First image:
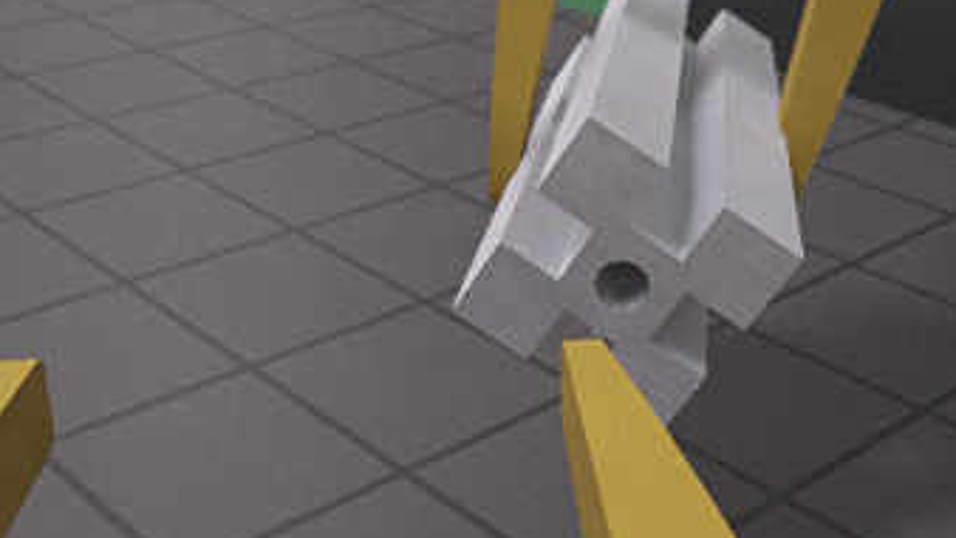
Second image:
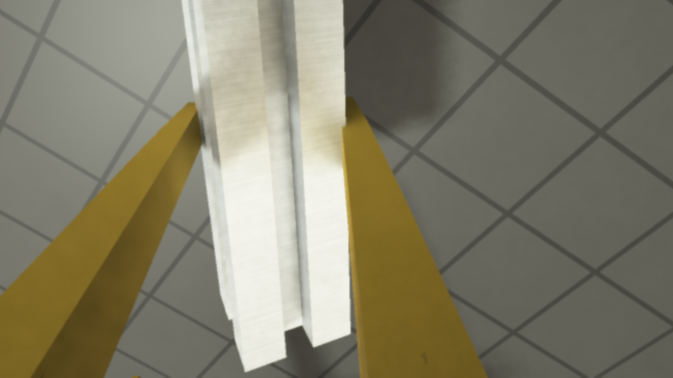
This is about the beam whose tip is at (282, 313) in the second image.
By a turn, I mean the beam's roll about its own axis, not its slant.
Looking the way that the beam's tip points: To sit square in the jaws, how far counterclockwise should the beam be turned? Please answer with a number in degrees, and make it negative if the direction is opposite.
-22.3

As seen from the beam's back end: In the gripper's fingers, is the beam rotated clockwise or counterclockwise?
Counterclockwise

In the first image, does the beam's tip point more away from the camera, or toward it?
Toward

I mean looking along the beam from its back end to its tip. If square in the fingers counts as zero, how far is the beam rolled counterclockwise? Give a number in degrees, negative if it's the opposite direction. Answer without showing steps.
+22.3
